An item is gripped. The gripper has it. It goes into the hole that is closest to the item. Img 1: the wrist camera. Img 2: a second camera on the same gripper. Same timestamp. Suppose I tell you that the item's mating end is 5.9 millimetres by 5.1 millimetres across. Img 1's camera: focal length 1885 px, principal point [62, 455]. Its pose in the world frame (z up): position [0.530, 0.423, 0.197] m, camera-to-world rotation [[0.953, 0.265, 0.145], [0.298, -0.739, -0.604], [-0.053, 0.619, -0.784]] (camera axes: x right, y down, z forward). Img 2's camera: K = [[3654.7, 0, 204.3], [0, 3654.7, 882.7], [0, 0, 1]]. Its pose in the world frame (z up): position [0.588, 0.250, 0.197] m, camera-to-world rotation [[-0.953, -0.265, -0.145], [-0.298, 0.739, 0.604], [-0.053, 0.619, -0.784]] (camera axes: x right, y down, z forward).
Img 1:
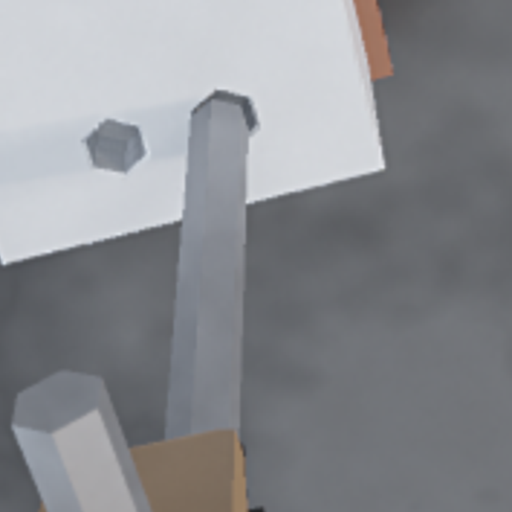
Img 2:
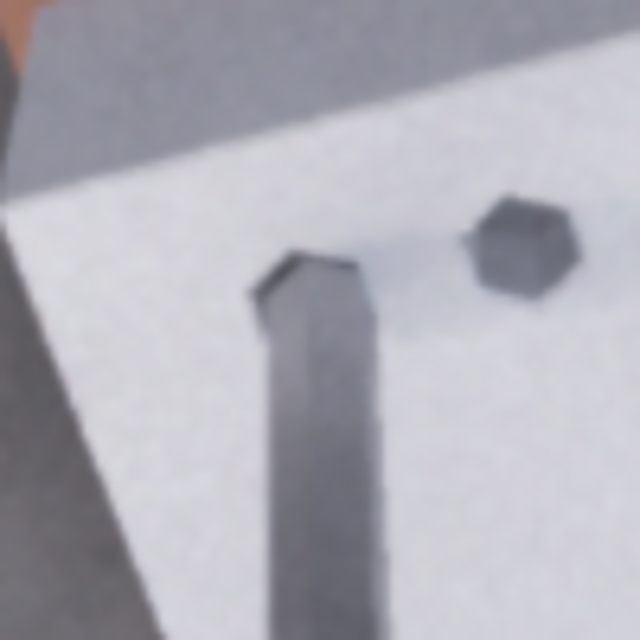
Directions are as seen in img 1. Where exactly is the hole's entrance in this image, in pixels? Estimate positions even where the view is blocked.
[225, 120]
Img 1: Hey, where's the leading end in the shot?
[219, 123]
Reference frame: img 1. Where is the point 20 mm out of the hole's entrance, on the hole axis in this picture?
[228, 227]
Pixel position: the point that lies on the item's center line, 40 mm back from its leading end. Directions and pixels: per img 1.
[206, 367]
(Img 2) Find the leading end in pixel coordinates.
[321, 306]
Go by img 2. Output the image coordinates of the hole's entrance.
[310, 306]
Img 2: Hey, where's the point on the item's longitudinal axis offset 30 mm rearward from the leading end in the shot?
[328, 625]
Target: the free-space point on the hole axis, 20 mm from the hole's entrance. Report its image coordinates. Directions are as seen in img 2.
[297, 516]
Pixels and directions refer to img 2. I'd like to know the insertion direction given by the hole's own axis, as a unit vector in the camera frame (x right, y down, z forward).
[0.05, -0.62, 0.78]
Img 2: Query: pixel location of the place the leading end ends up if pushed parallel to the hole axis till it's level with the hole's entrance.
[321, 303]
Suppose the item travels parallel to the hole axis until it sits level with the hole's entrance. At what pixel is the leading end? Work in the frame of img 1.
[219, 121]
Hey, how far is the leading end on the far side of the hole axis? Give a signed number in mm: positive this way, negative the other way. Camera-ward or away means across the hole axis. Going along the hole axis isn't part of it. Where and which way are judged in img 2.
-0.2
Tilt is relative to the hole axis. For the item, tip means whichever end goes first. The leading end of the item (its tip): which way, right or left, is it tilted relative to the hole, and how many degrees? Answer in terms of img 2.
Left, 2°
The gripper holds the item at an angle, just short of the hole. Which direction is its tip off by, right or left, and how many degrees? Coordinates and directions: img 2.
Left, 2 degrees
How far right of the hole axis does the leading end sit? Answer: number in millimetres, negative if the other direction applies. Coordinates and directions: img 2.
0.6
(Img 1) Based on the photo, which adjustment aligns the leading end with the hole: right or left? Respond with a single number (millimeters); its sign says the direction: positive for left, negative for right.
-0.6
